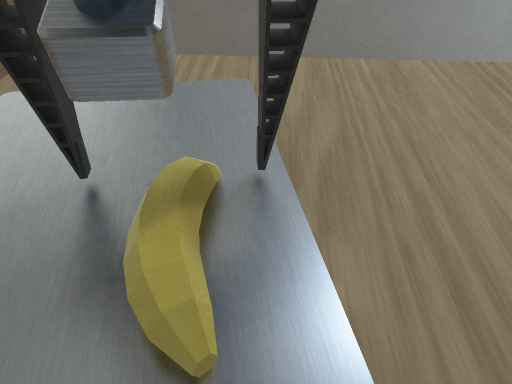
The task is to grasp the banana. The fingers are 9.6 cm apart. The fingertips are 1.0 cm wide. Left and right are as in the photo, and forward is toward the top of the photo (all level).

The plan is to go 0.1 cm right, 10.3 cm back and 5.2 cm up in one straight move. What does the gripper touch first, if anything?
Nothing
